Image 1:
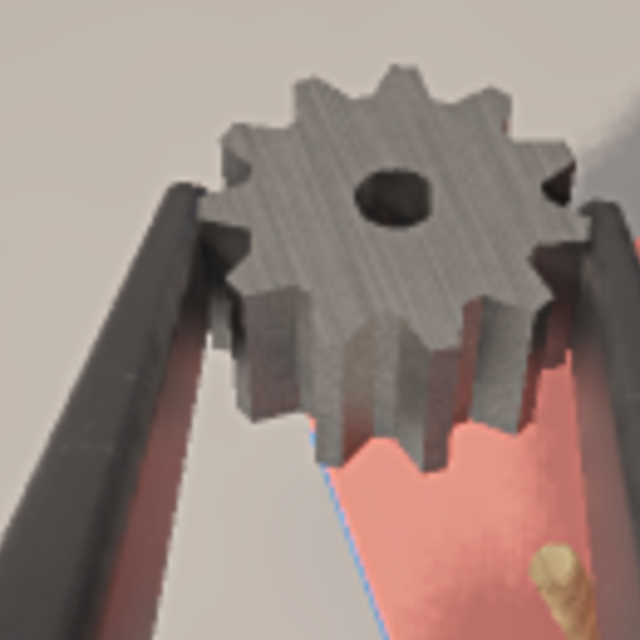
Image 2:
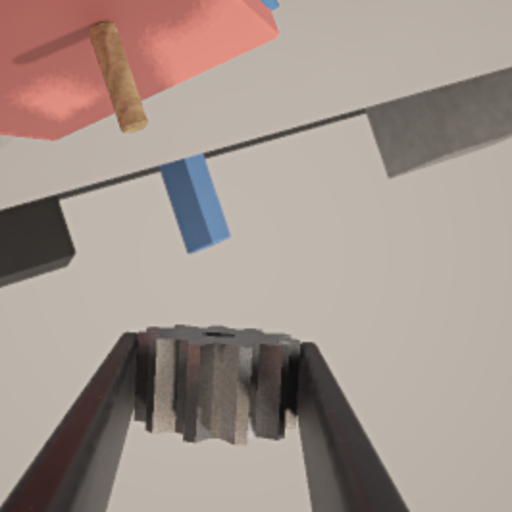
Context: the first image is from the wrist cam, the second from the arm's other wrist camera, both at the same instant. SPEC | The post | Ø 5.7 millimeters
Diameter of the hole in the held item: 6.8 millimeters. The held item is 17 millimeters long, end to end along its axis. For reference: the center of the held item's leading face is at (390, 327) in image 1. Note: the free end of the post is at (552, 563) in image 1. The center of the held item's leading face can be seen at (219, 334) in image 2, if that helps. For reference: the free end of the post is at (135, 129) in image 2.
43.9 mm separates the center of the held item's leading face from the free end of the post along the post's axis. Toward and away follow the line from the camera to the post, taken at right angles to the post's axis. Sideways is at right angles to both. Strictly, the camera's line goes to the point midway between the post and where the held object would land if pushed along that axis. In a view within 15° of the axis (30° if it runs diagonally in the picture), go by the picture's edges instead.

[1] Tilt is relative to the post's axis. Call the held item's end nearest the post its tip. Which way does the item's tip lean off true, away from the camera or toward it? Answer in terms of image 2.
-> Toward
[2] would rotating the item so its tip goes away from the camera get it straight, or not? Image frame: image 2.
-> yes
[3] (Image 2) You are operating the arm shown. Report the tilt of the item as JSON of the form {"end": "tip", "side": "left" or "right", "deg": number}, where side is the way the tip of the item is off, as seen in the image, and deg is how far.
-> {"end": "tip", "side": "right", "deg": 21.6}
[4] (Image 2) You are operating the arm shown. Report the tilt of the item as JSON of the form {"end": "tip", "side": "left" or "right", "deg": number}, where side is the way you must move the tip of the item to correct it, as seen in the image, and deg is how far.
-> {"end": "tip", "side": "left", "deg": 21.6}
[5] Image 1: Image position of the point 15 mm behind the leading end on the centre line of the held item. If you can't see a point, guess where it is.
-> (394, 215)
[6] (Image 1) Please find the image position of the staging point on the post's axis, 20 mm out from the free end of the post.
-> (498, 468)
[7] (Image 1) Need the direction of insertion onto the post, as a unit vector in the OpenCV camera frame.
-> [0.32, 0.58, 0.75]
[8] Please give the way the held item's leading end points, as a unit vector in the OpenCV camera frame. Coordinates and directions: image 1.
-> [-0.05, 0.62, 0.79]
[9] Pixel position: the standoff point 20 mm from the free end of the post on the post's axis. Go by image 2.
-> (167, 224)
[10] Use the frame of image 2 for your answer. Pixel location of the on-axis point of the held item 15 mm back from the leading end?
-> (215, 410)
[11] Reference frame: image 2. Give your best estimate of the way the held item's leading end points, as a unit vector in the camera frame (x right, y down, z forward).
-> [0.05, -1.00, 0.00]
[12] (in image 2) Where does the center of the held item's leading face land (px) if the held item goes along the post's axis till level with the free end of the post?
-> (149, 125)
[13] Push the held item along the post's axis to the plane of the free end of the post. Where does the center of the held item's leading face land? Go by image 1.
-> (528, 560)
